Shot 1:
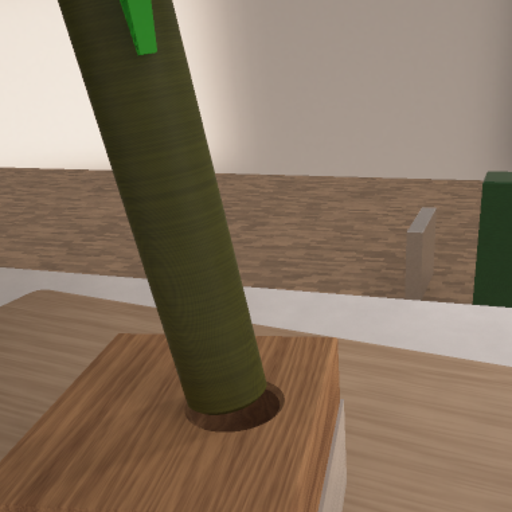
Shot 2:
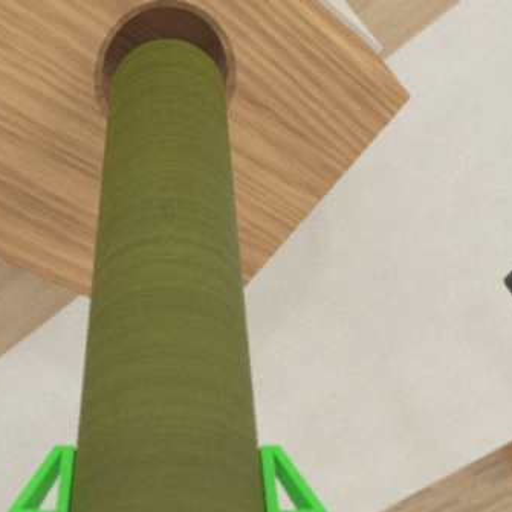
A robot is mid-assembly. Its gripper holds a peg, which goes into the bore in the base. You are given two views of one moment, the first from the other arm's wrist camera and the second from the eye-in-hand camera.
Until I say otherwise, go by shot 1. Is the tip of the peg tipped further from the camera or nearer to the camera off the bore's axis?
nearer
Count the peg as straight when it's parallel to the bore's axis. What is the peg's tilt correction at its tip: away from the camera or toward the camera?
The tip needs 4.5° away from the camera.
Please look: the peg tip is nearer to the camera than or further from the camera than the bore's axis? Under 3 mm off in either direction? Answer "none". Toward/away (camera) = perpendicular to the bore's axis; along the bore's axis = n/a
none
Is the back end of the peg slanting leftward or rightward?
It slants leftward.
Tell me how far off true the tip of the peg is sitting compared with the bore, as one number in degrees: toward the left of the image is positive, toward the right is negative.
-6.4°
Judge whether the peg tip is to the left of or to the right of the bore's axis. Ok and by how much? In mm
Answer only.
left, 2.0 mm
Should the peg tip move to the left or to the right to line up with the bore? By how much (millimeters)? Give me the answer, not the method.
right, 2.0 mm
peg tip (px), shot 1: [228, 396]
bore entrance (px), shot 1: [235, 403]
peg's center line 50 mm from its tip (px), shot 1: [190, 264]
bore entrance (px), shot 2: [165, 82]
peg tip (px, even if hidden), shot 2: [167, 97]
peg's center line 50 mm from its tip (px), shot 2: [167, 221]
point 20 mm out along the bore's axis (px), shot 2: [174, 118]
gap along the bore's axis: 3.6 mm
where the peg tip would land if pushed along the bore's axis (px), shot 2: [165, 91]
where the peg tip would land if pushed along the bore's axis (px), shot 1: [229, 405]
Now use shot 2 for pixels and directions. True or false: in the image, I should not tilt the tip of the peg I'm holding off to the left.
False
